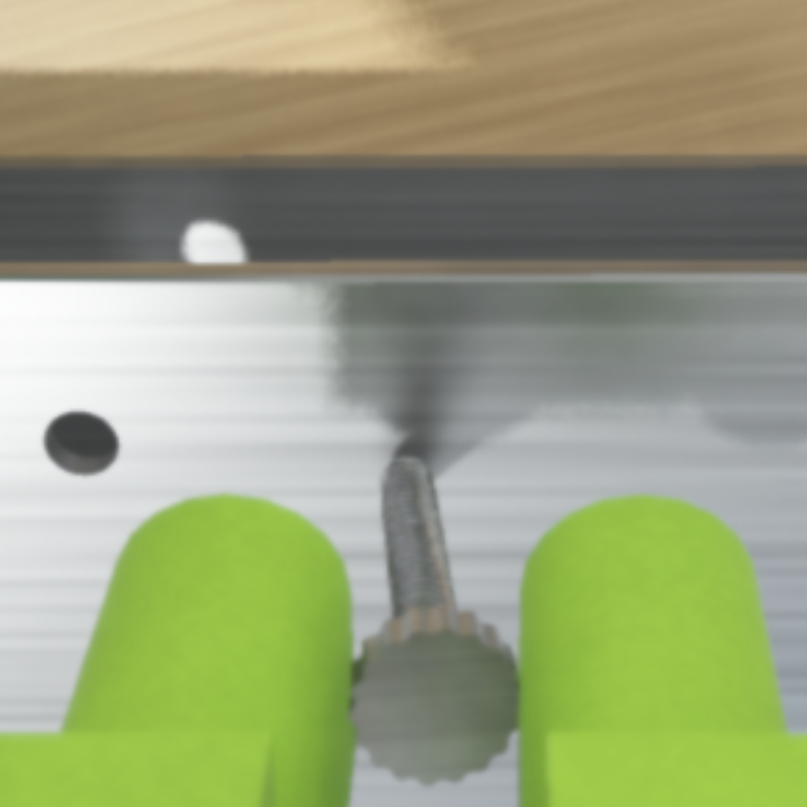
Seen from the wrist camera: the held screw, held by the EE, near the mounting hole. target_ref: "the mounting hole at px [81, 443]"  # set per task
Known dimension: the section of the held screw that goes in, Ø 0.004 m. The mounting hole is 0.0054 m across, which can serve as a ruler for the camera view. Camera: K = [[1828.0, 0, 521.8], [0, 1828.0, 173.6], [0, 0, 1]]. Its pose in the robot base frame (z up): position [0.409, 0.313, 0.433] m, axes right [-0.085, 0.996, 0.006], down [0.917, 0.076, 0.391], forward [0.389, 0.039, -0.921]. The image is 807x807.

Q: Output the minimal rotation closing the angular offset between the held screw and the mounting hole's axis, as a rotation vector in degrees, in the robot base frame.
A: [6, 9, 0]

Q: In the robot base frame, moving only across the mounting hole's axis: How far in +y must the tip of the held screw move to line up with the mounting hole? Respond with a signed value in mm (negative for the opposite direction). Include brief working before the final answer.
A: Move right ≈ -22.9 mm, along [0.18, 0.98, 0.00]
Move away from the camera ≈ 4.0 mm, along [0.98, -0.18, 0.00]
y: -22.9 × 0.98 + 4.0 × -0.18 = -23.2 mm
Final answer: -23.2

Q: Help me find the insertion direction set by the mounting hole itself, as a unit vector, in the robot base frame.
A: [0.00, 0.00, -1.00]

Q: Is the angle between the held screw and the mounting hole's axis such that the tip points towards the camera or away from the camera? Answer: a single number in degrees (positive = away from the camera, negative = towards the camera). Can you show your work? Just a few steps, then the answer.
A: Tip at x=406, y=481
30 mm back along its center line: x=436, y=703
If it were straight, that would be at x=378, y=776
The difference has a component of 76.8 px towards the camera
At about 14.64 px/mm, that's 76.8 / 14.64 = 5.2 mm
Its tail end leans asin(5.2 / 30) = 10° that way, so its tip points away from the camera
Final answer: 10

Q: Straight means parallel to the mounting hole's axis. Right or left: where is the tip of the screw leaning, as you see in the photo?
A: left

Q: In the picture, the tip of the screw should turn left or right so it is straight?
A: right

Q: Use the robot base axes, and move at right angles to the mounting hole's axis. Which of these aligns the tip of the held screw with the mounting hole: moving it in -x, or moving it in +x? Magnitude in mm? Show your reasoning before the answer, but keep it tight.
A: Move right ≈ -22.9 mm, along [0.18, 0.98, 0.00]
Move away from the camera ≈ 4.0 mm, along [0.98, -0.18, 0.00]
x: -22.9 × 0.18 + 4.0 × 0.98 = -0.2 mm
Final answer: -x, 0.2 mm
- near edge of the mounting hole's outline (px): x=88, y=411
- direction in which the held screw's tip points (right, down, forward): [-0.12, -0.24, 0.96]
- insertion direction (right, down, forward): [-0.01, -0.39, 0.92]
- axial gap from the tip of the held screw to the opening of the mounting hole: 1.7 mm
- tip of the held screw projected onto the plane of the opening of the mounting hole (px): x=407, y=468
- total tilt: 11°
